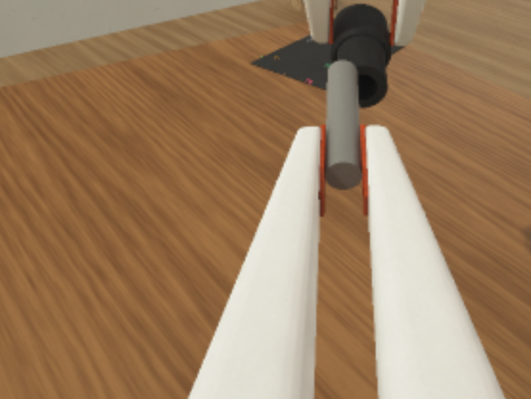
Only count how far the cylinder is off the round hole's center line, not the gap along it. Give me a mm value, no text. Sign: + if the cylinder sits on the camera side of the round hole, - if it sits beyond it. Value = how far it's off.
3.8
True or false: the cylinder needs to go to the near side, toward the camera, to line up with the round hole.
False
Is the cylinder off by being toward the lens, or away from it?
Toward the lens, 3.8 mm.
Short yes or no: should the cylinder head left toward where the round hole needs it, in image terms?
No
